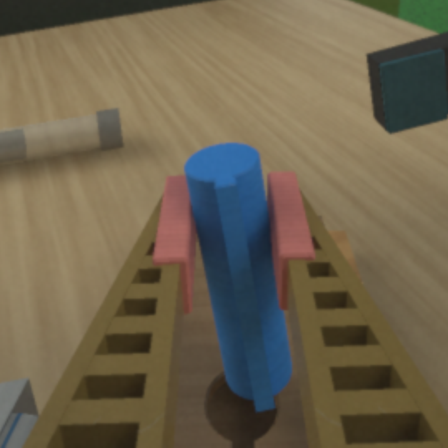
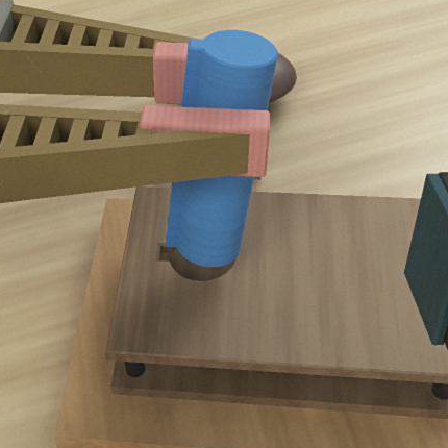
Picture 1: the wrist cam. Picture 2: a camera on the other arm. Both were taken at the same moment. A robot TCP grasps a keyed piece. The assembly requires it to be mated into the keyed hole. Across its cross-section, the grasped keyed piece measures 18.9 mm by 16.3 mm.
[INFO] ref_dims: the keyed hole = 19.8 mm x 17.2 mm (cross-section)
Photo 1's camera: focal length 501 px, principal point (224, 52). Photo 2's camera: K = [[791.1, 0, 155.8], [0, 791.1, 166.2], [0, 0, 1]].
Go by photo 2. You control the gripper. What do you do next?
Swing the keyed piece's back end 7° left and 6° to the near side, pivoting on its tip. Turn it 5° clockwise, as seen from its back end. Shift the keyed piece 1.7 mm left and 4.5 mm to the far side. Then slide it straight in.
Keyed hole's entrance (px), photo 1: (241, 402)
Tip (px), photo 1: (258, 369)
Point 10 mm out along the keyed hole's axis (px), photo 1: (241, 374)
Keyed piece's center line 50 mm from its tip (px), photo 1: (226, 186)
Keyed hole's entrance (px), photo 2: (201, 253)
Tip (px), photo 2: (208, 245)
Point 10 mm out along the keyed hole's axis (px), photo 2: (200, 228)
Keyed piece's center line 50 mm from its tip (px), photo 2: (235, 73)
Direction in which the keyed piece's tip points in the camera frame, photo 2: [-0.08, 0.80, 0.60]
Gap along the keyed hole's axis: 8.6 mm
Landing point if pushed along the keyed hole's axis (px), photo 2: (208, 267)
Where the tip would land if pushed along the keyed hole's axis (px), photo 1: (259, 393)
